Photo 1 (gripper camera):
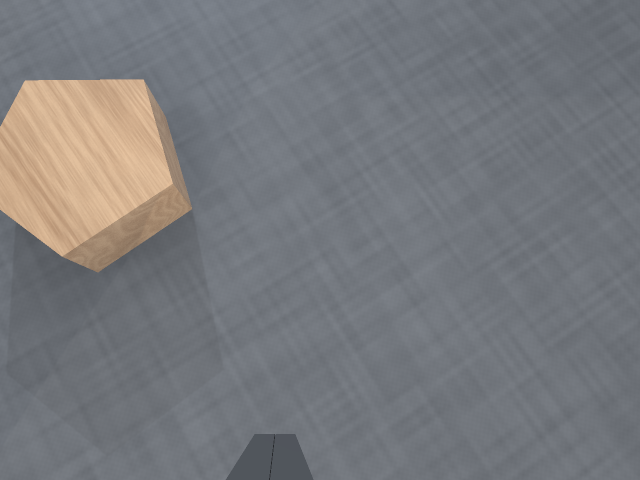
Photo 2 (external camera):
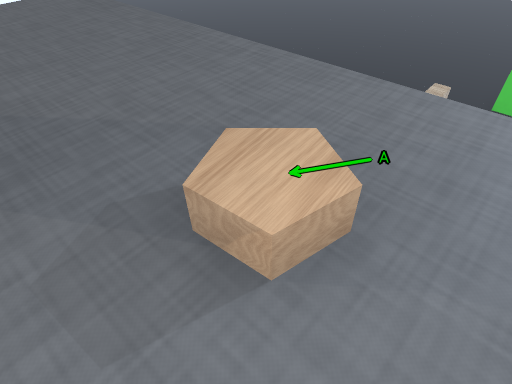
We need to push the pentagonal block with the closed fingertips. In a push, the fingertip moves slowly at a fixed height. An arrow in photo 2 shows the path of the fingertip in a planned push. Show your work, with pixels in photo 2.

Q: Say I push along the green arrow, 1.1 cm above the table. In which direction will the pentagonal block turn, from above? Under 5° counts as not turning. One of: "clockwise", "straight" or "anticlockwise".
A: Center of mass: (271, 190)
Path: (370, 159) to (291, 172)
Looking along the push, its line passes 1.8 cm right of the center of mass.
Pushing on the right turns it counterclockwise.
Answer: anticlockwise
